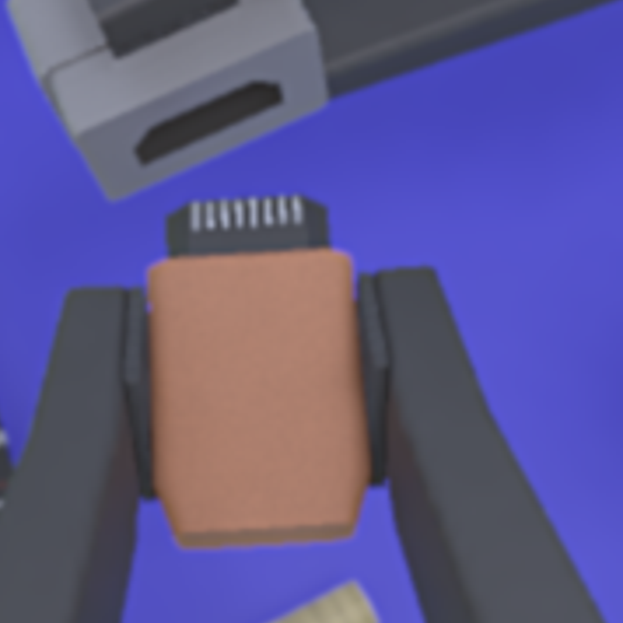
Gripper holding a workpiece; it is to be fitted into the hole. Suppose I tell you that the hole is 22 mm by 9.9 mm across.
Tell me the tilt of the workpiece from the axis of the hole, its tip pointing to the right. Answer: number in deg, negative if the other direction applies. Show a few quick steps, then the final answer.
Tip at (246, 212)
30 mm back along its center line: (259, 433)
If it were straight, that would be at (342, 413)
The difference has a component of 83.1 px to the left
At about 8.16 px/mm, that's 83.1 / 8.16 = 10.2 mm
Its back end leans asin(10.2 / 30) = 20° that way, so its tip points to the right
Final answer: 20

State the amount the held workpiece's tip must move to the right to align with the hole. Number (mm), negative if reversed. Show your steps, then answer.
Tip at (246, 212), hole at (207, 119)
Gap along the axis ≈ 14.8 mm
Pushed straight in, it lands at (203, 122)
Its miss has a component of 5.3 px to the left
Scale that way ≈ 7.32 px/mm
Offset = 5.3 / 7.32 = 0.7 mm
Final answer: 0.7
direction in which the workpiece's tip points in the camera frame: [-0.04, -0.87, 0.49]
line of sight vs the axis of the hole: 62°
